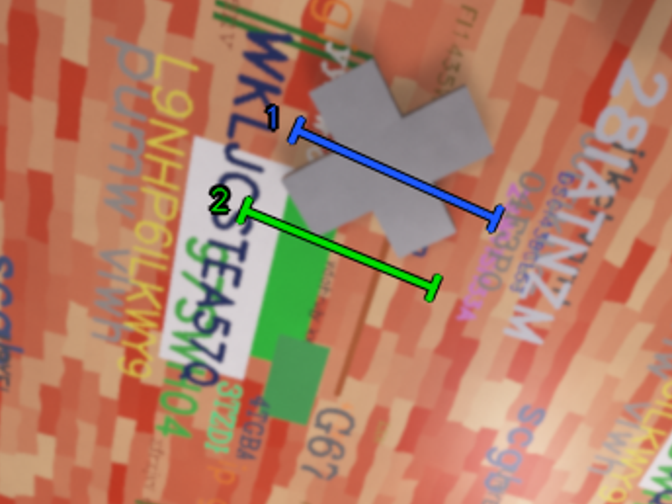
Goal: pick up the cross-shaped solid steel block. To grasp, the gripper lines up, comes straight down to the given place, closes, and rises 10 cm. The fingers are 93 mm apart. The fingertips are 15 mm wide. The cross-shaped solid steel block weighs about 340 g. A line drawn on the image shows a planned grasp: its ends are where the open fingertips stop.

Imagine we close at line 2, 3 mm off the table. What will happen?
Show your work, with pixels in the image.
Open fingertips: (244, 210) and (433, 287)
Way in: clear.
The fingers overlap it by 8 mm from their tips.
They only catch its edge, so the first finger pushes it aside.
Answer: A finger catches its edge, and pushes it aside.
